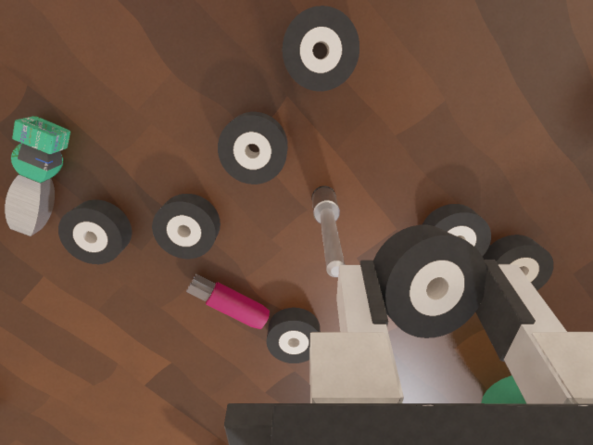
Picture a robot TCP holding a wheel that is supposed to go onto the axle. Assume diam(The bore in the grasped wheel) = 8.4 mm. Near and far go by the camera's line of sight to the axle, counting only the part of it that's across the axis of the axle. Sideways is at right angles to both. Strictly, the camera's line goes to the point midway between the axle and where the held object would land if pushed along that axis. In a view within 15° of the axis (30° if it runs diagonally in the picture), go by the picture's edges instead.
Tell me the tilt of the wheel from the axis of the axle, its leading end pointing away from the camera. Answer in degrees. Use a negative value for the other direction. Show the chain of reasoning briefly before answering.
Leading end at (415, 272)
10 mm back along its center line: (429, 282)
If it were straight, that would be at (423, 287)
The difference has a component of 2.0 px closer to the camera
At about 2.31 px/mm, that's 2.0 / 2.31 = 0.9 mm
Its tail end leans asin(0.9 / 10) = 5° that way, so its leading end points farther from the camera
So: 5

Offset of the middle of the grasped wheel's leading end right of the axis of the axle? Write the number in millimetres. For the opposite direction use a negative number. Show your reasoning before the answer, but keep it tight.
Leading end at (415, 272), axle at (336, 271)
Gap along the axis ≈ 5.0 mm
Pushed straight on, it lands at (412, 265)
Its miss has a component of 73.2 px right
Scale that way ≈ 2.55 px/mm
Offset = 73.2 / 2.55 = 28.7 mm
So: 28.7

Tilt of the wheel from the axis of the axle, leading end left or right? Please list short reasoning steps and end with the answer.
Leading end at (415, 272)
10 mm back along its center line: (429, 282)
If it were straight, that would be at (423, 287)
The difference has a component of 7.0 px right
At about 2.89 px/mm, that's 7.0 / 2.89 = 2.4 mm
Its tail end leans asin(2.4 / 10) = 14° that way, so its leading end points left
So: Left
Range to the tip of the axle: 14.8 cm
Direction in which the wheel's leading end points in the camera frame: [-0.18, -0.24, 0.95]
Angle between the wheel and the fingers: 23°
